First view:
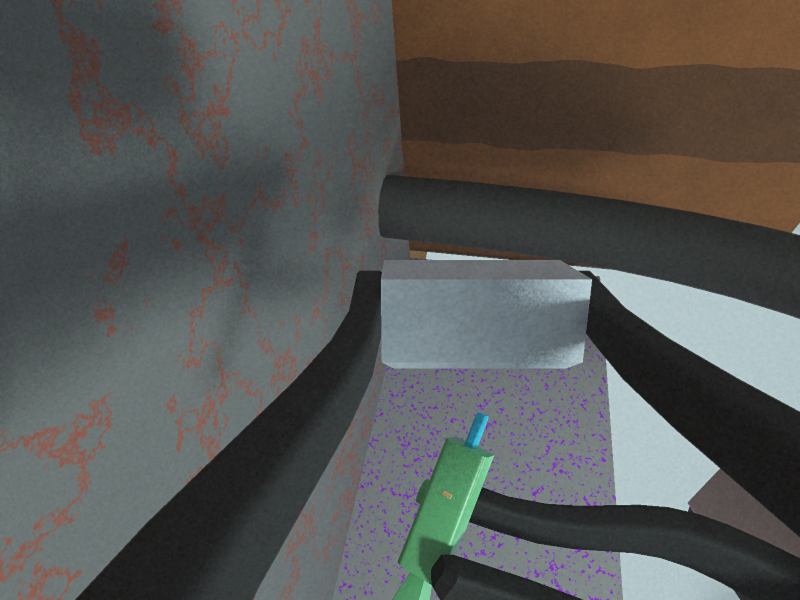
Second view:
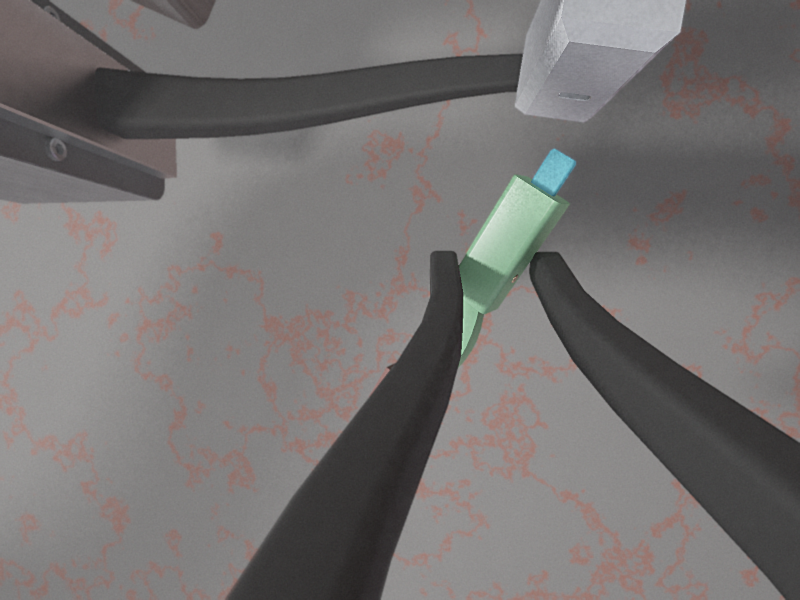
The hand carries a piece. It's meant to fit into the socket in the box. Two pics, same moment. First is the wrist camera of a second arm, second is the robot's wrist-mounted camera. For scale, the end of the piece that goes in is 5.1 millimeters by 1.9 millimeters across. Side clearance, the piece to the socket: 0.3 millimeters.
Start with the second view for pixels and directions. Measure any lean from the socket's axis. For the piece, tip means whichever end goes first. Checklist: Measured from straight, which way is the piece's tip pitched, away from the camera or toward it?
The tip is pitched 19° toward the camera.
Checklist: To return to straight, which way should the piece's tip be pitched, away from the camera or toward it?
The tip should be pitched 19° away from the camera.
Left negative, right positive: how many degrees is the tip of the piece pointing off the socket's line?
25°
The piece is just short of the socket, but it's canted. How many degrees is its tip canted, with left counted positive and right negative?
-25°
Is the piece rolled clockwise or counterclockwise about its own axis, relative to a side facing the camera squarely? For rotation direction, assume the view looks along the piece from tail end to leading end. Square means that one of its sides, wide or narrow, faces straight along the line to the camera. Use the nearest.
counterclockwise
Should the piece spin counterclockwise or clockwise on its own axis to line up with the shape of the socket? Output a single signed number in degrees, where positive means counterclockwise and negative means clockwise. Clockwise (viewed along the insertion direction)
-26
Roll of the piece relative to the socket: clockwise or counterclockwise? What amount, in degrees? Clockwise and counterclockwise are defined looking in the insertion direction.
counterclockwise, 26°
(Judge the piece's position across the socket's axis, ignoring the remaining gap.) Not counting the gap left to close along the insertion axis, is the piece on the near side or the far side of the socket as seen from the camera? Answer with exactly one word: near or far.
near
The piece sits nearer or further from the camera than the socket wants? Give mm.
Nearer, 6 mm.
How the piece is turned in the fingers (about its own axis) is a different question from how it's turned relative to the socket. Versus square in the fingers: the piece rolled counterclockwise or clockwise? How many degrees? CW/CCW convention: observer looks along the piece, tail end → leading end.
counterclockwise, 35°
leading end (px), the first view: [483, 414]
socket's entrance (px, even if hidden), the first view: [456, 354]
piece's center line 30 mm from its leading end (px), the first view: [427, 558]
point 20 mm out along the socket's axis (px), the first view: [453, 443]
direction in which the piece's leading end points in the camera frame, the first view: [0.38, -0.92, 0.09]
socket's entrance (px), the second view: [574, 96]
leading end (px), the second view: [565, 154]
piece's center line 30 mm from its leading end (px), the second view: [477, 289]
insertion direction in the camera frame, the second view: [0.15, -0.99, -0.05]
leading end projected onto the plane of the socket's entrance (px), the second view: [577, 83]
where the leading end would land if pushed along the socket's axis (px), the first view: [486, 357]
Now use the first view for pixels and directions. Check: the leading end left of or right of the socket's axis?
right
